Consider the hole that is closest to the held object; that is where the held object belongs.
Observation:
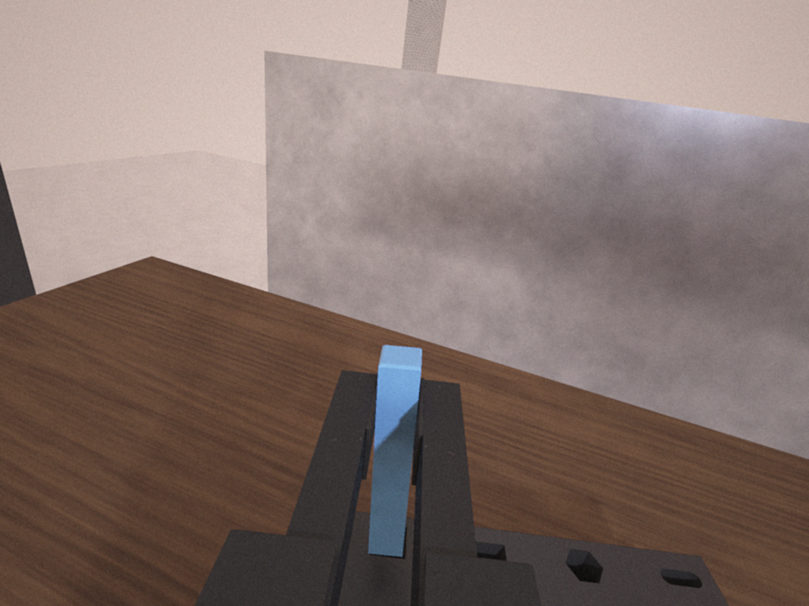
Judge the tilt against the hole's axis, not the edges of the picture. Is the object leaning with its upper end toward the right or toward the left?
Its upper end is leaning toward the left.
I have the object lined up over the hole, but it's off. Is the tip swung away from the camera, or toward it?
Toward the camera.
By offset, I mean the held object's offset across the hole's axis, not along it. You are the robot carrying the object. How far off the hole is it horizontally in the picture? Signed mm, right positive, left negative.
-1.1 mm
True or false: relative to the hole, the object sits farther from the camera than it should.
False
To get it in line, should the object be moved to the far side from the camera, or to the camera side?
To the far side from the camera, 8.5 mm.
